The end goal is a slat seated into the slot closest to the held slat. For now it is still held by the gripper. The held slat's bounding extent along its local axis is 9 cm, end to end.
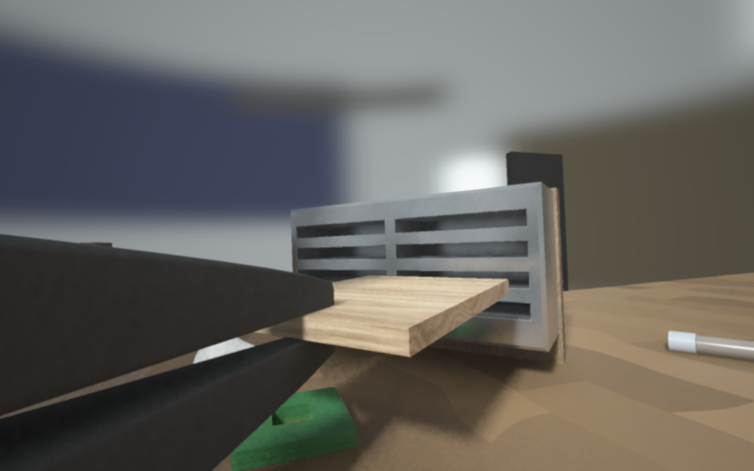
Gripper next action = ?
Shift the slat 0.7 mm toward the bottom of the picture and 2.7 mm nearer to the camera. Then push it straight in.

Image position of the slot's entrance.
(456, 278)

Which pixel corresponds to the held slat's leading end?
(431, 283)

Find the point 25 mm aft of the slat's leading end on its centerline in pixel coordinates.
(406, 291)

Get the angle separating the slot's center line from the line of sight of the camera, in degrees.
21

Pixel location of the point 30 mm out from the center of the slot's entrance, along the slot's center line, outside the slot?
(432, 285)

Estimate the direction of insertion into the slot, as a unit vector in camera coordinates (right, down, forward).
[0.54, 0.00, 0.84]

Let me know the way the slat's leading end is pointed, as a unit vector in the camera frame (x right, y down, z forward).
[0.54, -0.02, 0.84]

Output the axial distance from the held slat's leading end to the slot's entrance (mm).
24.7

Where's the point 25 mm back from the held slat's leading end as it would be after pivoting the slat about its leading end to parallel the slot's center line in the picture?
(406, 290)

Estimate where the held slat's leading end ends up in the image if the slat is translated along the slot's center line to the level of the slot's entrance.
(451, 278)

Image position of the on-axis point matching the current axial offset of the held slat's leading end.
(437, 283)
